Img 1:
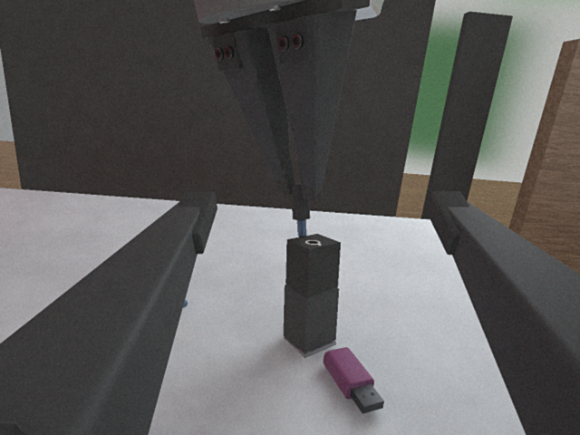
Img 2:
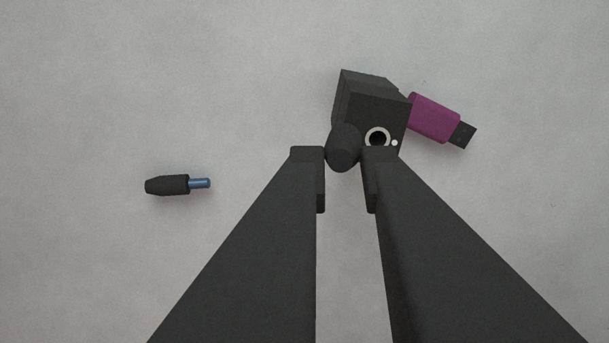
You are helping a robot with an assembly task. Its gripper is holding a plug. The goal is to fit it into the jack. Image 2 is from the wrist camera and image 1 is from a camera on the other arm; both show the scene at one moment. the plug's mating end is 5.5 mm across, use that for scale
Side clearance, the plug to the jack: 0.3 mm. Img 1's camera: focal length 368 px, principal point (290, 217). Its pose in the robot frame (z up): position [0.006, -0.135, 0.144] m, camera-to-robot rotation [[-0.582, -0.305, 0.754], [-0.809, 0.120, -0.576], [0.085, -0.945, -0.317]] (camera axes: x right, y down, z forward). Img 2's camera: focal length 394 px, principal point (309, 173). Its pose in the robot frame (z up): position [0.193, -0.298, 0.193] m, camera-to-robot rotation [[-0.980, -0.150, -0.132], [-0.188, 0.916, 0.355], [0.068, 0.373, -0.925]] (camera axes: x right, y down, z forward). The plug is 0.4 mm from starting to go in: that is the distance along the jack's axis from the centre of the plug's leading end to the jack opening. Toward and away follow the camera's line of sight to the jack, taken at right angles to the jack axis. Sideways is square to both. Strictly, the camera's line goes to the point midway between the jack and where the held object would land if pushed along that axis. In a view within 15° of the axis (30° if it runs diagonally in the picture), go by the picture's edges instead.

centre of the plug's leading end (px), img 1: (302, 236)
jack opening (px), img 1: (312, 242)
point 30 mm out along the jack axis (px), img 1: (315, 190)
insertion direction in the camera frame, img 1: [-0.03, 0.97, 0.24]
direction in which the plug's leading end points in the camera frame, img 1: [0.06, 0.98, 0.17]
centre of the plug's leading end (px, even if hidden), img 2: (346, 130)
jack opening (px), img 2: (377, 139)
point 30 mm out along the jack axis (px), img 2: (392, 169)
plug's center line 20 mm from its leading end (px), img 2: (342, 147)
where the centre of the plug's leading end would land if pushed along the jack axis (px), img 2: (346, 130)
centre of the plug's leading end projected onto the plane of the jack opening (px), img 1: (302, 237)

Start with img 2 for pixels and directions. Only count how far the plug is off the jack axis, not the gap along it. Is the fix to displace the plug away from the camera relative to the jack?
Yes

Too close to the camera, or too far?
Too close.

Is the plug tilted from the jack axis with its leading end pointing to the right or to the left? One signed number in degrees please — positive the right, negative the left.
+6

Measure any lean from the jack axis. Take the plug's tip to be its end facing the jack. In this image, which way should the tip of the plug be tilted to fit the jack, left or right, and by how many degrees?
Left, 6 degrees

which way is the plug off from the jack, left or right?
left

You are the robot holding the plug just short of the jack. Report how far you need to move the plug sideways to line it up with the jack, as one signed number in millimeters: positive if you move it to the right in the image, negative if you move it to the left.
+8.9 mm

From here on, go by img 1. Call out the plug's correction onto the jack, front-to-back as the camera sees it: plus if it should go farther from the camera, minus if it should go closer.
-9.2 mm

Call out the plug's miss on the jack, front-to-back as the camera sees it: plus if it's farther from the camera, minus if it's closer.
+9.2 mm
